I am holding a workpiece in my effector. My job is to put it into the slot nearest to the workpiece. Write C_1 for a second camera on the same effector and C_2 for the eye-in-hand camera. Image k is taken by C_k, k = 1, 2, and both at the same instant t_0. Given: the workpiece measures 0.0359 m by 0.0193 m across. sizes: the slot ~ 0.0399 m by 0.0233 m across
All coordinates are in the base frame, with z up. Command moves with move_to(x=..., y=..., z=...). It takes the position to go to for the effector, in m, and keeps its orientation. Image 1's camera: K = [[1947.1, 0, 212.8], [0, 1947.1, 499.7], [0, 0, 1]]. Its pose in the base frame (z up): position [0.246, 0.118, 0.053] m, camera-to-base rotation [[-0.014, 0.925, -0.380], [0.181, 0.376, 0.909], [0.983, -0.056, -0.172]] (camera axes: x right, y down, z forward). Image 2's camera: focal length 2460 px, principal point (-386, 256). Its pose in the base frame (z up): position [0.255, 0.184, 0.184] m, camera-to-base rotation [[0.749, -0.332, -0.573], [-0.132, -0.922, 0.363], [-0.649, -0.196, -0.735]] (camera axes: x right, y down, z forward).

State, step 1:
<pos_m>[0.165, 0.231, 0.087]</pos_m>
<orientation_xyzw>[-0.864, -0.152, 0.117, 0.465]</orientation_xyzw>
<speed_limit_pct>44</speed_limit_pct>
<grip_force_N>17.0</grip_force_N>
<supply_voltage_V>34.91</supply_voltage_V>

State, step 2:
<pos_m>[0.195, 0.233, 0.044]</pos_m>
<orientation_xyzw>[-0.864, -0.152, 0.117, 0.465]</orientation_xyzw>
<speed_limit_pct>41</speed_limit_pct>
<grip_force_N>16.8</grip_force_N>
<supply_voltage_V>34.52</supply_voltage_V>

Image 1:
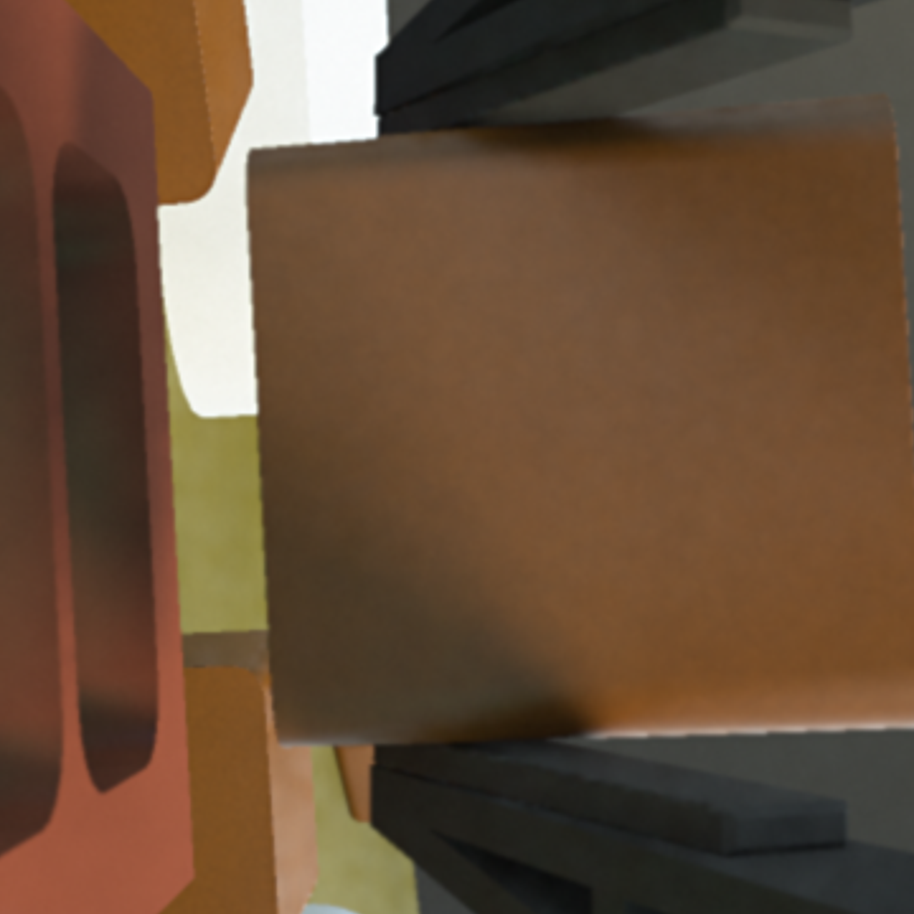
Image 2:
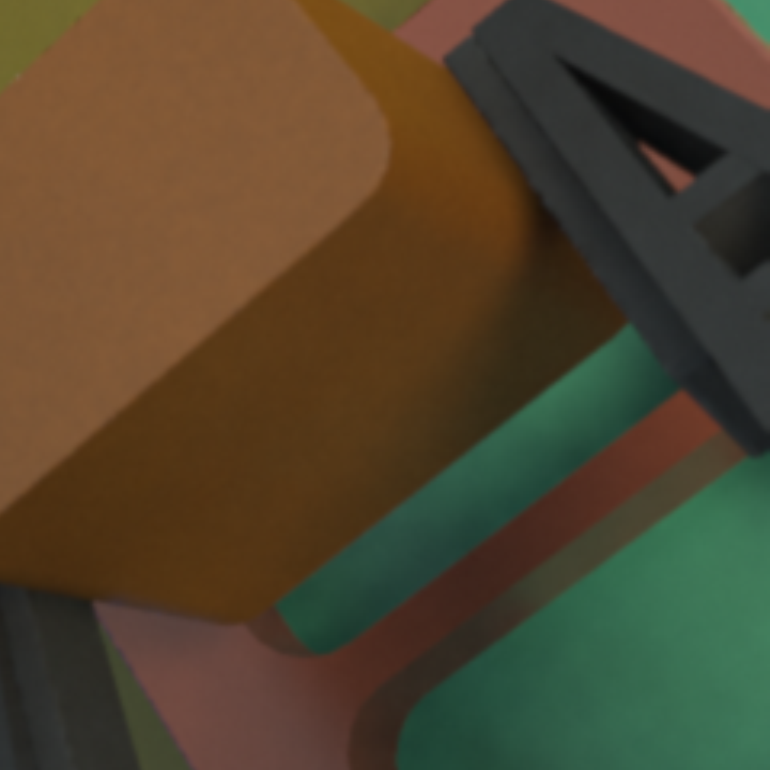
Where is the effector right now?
[0.195, 0.233, 0.044]
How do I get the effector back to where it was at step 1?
move_to(x=0.165, y=0.231, z=0.087)
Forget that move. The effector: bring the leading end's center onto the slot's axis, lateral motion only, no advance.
move_to(x=0.195, y=0.234, z=0.044)
